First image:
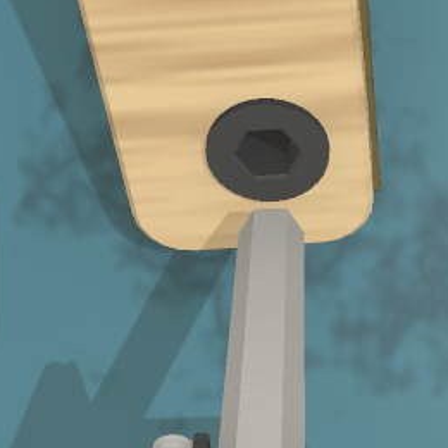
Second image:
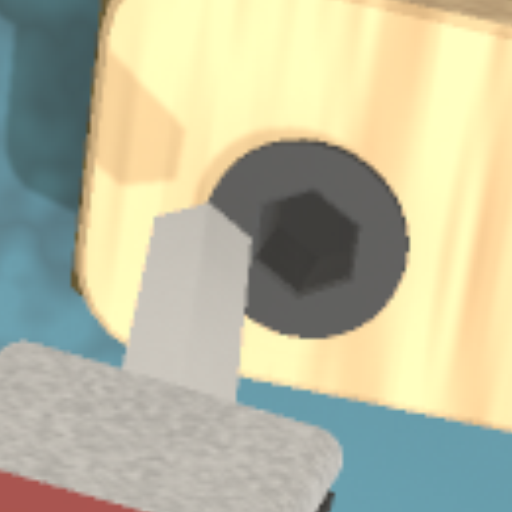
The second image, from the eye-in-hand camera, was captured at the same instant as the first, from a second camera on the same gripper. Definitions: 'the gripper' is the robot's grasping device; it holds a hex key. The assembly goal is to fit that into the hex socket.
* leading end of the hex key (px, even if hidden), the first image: x=271, y=230
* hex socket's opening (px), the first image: x=267, y=154
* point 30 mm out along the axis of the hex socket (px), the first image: x=254, y=306
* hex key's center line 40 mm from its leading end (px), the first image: x=262, y=425
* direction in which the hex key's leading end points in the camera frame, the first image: [-0.04, -0.42, 0.91]
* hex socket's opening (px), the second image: x=304, y=242
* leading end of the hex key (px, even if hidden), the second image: x=198, y=250
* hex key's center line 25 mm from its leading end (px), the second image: x=180, y=367
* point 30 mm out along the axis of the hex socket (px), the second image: x=233, y=350
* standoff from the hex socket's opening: 8.0 mm
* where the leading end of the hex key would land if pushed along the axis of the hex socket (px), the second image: x=219, y=225
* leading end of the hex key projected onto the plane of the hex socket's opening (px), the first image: x=274, y=194
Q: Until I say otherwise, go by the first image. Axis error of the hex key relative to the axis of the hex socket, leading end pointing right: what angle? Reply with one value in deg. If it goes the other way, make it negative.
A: -0.8
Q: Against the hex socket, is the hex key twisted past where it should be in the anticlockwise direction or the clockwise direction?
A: clockwise
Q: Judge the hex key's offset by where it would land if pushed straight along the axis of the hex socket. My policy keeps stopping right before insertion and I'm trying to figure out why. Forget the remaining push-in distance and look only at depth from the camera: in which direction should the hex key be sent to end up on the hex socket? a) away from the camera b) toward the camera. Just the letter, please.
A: b
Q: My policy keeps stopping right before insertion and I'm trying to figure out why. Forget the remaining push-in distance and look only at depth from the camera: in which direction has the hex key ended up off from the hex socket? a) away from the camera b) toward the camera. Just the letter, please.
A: a
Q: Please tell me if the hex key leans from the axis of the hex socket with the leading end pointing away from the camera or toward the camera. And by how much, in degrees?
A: away, 10.2°
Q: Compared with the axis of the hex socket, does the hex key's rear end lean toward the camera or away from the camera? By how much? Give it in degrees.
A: toward, 10.2°
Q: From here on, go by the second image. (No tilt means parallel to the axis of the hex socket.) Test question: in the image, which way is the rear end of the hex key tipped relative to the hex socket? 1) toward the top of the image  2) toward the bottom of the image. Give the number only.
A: 2
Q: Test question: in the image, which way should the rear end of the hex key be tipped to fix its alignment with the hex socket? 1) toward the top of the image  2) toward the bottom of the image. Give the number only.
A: 1
